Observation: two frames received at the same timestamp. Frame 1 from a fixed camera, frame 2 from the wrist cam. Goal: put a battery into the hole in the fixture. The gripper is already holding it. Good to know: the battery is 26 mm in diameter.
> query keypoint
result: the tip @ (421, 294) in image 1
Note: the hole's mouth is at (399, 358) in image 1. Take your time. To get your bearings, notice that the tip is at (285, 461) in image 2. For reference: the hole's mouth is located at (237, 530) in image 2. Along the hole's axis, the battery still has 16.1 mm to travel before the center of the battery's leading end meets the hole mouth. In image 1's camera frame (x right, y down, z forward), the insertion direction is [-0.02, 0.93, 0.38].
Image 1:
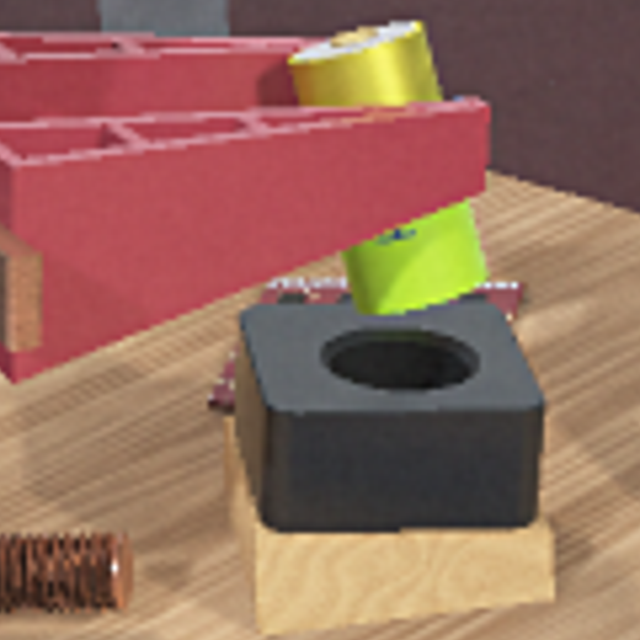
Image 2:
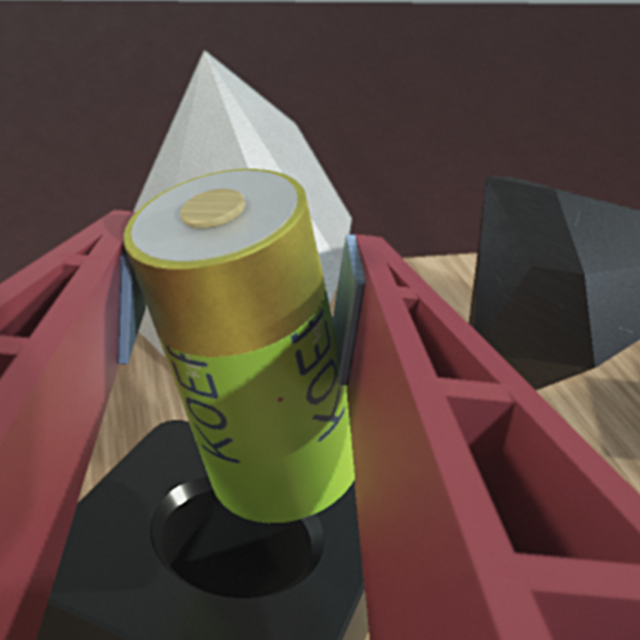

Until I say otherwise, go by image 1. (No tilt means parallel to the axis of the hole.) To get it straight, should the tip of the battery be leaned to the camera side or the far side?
Lean it 10° to the far side.

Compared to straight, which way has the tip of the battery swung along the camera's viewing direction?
Toward the camera

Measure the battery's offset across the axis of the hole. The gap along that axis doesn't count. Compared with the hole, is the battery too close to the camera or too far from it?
Too close

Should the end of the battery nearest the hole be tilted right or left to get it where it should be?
left

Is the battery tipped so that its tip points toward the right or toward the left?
Its tip points toward the right.

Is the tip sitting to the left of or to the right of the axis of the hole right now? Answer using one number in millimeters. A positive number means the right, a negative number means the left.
+3.5

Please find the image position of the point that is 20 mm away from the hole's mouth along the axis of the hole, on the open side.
(405, 262)

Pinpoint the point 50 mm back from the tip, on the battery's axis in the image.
(354, 41)

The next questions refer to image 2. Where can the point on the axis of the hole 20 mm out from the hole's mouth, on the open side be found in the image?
(248, 438)

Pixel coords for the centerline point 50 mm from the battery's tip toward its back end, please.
(213, 212)

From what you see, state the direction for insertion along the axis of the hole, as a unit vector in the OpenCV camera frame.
[-0.10, 0.91, 0.40]

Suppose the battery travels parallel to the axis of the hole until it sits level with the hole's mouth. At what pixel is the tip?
(275, 534)

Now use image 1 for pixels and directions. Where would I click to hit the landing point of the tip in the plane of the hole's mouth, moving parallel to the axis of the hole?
(417, 371)
